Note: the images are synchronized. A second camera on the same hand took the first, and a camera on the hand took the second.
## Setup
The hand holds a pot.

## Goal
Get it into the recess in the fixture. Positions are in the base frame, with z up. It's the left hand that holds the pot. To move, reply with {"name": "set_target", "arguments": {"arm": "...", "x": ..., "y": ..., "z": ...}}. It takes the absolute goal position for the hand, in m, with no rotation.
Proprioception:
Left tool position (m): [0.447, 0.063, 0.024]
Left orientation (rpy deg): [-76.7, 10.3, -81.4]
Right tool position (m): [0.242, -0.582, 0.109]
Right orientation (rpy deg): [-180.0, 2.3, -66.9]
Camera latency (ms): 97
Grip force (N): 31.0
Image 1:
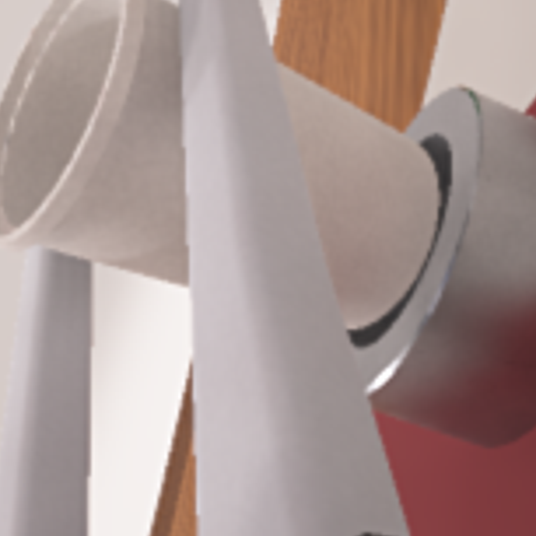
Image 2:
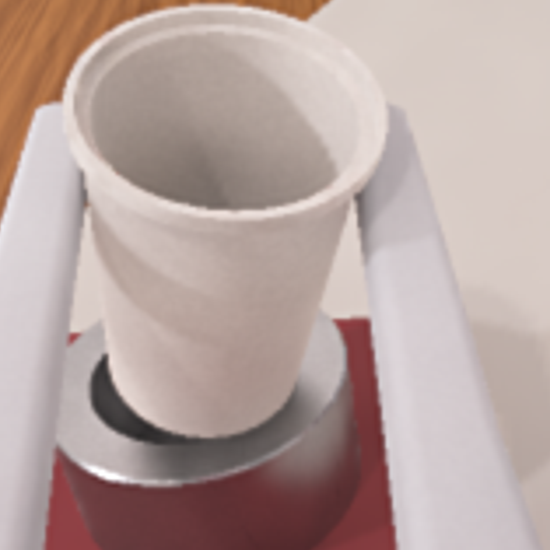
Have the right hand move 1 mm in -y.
{"name": "set_target", "arguments": {"arm": "right", "x": 0.242, "y": -0.583, "z": 0.109}}
